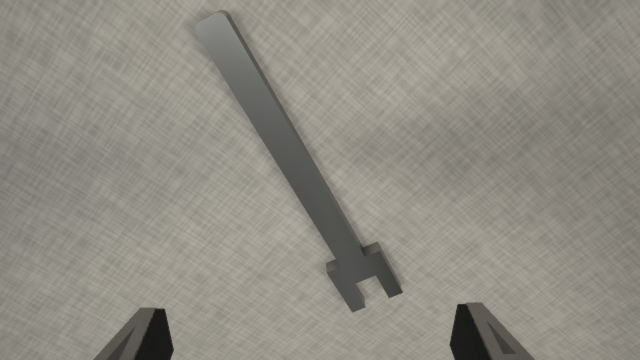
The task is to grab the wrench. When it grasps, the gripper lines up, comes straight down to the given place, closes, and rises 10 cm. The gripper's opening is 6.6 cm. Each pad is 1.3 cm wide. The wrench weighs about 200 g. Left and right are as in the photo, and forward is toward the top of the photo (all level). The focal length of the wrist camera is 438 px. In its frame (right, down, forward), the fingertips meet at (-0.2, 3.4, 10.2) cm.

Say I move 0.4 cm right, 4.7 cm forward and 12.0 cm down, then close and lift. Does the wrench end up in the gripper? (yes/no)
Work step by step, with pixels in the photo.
Open fingertips: (241, 31) and (396, 30)
Their height above the table: 0.5 cm
Way in: a finger hits the wrench at (236, 34).
Answer: no
